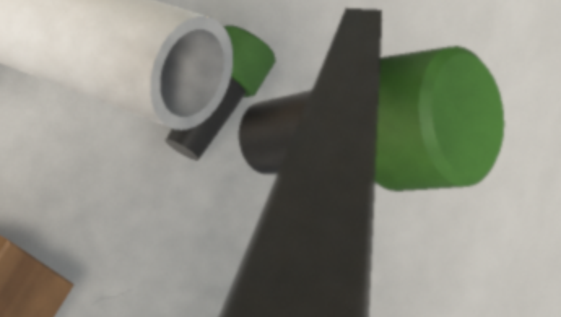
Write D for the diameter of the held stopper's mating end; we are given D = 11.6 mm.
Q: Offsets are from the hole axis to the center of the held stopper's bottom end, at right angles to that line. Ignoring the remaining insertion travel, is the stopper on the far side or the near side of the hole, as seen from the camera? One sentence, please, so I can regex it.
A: It is on the far side.

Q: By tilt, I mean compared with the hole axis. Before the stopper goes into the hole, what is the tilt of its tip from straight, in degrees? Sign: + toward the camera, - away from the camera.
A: -11°

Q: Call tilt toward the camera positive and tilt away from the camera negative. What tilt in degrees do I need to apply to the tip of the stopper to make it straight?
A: +11°

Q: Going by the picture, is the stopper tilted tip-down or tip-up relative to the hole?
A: tip-down

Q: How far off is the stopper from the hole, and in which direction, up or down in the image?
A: 5 mm down
